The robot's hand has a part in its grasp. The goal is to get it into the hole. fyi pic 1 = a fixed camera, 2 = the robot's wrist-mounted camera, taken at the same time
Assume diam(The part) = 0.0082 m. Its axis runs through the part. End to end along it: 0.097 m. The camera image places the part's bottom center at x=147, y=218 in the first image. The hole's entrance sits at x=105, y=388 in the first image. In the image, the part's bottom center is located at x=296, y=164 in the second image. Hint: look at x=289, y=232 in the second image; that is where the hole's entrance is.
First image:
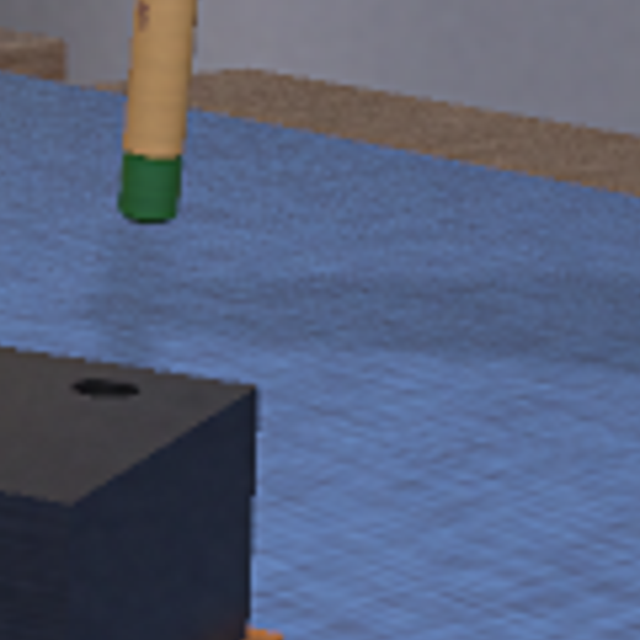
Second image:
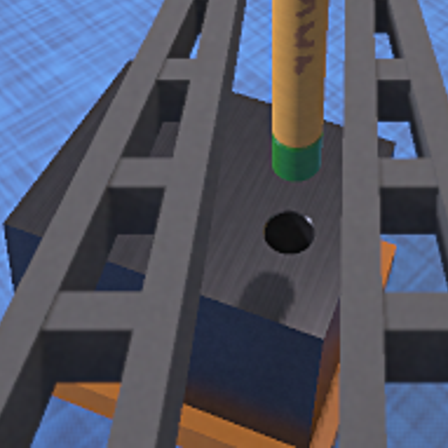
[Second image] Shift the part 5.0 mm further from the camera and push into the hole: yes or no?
No. Swing the part's top 2.6° to the right and 3.4° further from the camera, pivoting on its bottom. Then make that move, and slide it straight in.
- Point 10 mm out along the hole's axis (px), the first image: x=107, y=317
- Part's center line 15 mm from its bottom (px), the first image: x=156, y=110
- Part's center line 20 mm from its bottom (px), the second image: x=298, y=82
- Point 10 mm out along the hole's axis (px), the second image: x=292, y=196
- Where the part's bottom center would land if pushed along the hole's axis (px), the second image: x=287, y=255
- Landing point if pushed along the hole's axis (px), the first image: x=141, y=390
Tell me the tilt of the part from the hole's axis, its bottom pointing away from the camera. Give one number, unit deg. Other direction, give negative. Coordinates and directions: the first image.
3.0
